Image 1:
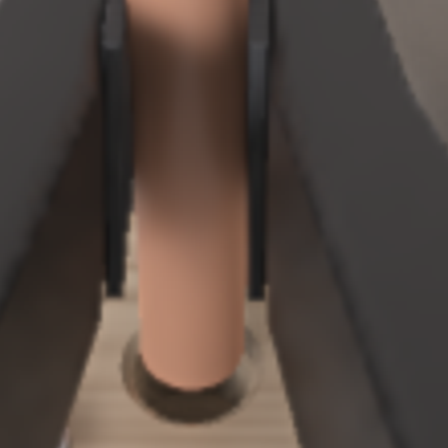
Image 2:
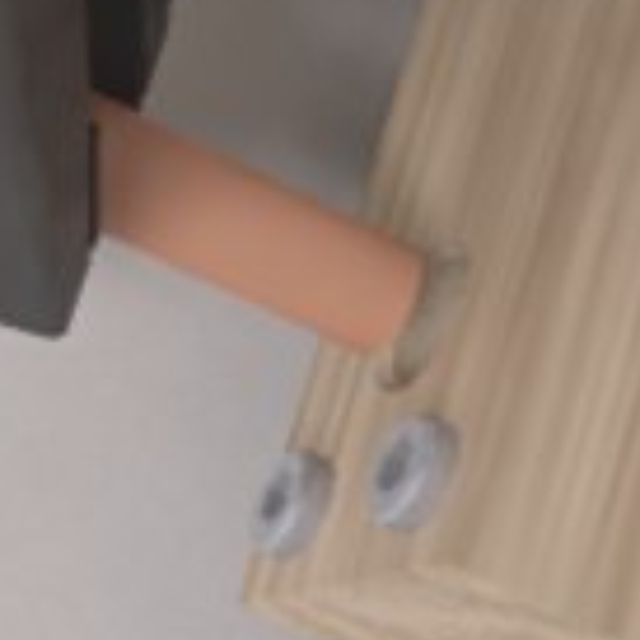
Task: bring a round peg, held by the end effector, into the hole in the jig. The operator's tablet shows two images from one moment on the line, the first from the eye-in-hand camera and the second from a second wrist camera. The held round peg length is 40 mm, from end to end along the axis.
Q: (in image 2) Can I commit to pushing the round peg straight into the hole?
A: Yes. It's lined up and straight, so guide it straight in.
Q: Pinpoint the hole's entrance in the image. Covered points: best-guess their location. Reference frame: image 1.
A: (192,366)
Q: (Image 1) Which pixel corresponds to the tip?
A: (192,345)
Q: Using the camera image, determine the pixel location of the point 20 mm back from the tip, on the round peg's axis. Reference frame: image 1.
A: (190,156)
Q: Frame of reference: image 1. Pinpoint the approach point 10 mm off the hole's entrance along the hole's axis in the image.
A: (191,277)
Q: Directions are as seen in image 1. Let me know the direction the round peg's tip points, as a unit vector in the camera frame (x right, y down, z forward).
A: [-0.02, 0.67, 0.74]
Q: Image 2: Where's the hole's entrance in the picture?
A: (420,315)
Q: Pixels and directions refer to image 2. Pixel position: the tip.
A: (387,301)
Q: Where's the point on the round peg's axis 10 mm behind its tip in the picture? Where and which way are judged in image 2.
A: (238,230)
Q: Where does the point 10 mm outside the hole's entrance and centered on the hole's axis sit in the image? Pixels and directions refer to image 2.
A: (272,244)
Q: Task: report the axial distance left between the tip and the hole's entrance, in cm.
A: 0.21
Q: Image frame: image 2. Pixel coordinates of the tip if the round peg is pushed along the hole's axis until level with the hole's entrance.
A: (418,315)
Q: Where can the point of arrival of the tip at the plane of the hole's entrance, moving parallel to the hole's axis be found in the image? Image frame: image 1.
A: (192,363)
